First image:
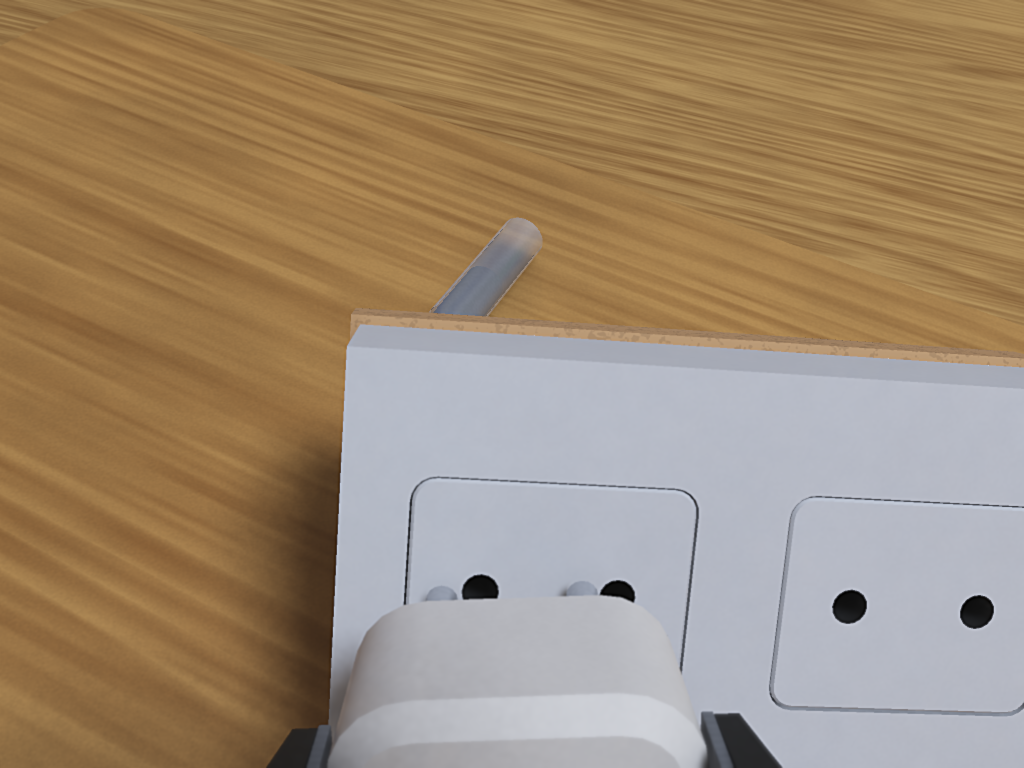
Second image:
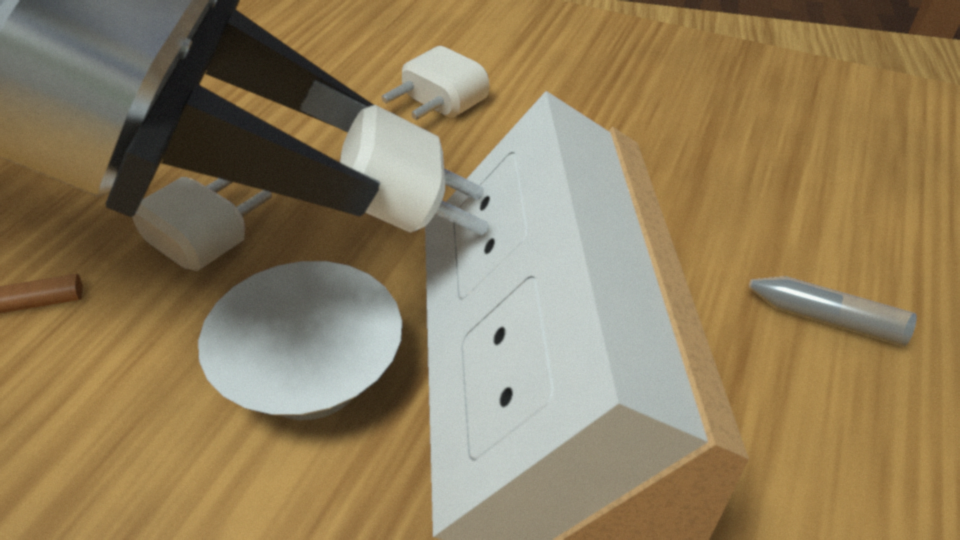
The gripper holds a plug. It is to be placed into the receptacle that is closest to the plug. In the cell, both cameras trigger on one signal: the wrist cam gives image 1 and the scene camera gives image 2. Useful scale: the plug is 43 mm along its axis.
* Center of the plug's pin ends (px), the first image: (512, 596)
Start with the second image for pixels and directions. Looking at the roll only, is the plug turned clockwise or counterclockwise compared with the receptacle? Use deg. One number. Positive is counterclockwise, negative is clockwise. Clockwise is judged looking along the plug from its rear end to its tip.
+6
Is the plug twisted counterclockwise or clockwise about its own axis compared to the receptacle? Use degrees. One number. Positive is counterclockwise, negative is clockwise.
+6
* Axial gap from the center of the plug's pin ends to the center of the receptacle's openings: 1.0 mm
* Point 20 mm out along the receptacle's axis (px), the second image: (431, 194)
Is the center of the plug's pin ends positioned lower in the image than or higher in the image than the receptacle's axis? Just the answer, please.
Higher
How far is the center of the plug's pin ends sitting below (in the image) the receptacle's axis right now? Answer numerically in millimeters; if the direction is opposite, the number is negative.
-2.8
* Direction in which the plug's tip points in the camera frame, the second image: [0.85, 0.38, 0.37]
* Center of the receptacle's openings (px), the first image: (549, 594)
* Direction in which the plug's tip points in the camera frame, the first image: [-0.02, -0.25, 0.97]
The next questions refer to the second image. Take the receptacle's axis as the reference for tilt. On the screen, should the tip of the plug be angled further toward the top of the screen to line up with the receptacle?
No
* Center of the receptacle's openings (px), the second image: (487, 224)
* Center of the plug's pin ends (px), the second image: (483, 211)
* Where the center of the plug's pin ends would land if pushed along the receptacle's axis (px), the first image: (511, 593)
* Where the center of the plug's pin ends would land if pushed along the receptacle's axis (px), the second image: (485, 212)
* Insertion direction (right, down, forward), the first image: [-0.08, -0.17, 0.98]
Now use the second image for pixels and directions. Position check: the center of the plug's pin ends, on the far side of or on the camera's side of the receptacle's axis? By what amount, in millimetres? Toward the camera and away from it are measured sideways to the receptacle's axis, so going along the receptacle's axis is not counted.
Far side, 4.4 mm
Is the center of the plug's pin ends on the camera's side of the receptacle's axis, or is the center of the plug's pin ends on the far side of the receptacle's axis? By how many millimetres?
Far side, 4.4 mm
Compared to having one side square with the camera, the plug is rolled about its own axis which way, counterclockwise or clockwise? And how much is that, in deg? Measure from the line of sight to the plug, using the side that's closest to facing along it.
Clockwise, 28°
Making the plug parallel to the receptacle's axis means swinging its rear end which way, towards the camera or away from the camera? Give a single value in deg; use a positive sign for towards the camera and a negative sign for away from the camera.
+6
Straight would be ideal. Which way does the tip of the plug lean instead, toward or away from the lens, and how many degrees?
Toward the lens, 6°
